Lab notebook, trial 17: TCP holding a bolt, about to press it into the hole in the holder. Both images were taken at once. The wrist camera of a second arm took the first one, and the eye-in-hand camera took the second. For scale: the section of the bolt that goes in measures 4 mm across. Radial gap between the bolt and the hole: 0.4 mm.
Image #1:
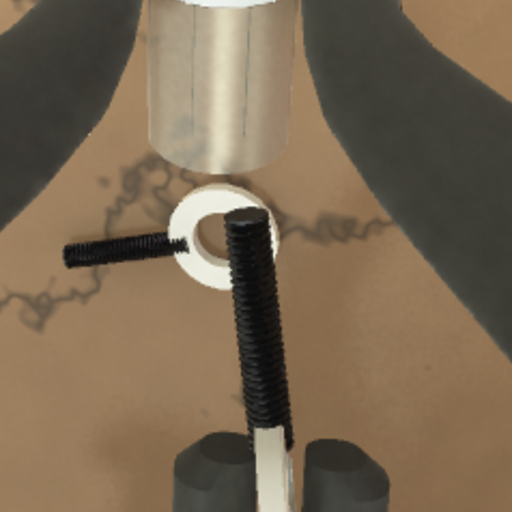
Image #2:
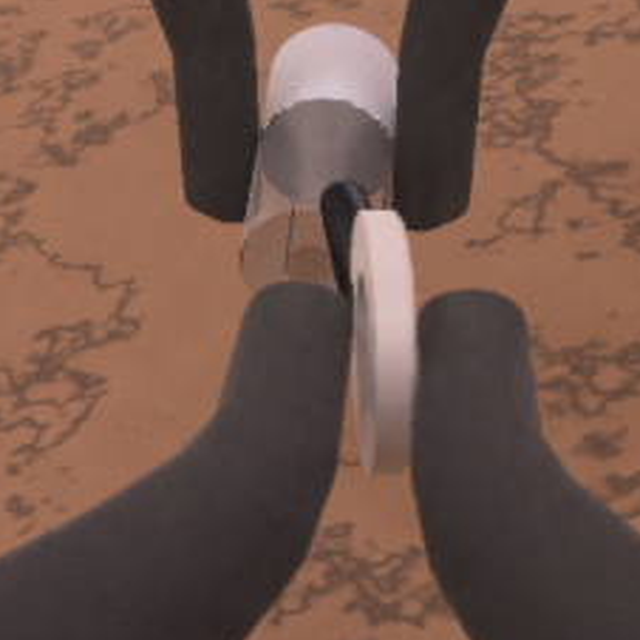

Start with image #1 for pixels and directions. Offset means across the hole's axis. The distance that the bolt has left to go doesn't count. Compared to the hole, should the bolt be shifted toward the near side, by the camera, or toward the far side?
Toward the far side, 8.8 mm.

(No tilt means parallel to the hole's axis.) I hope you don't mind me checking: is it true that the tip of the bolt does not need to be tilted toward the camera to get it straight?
No

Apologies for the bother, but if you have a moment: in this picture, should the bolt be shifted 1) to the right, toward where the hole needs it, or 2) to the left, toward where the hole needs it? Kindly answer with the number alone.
2

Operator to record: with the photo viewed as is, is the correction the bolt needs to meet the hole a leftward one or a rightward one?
Leftward

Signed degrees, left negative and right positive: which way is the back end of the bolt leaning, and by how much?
+9°
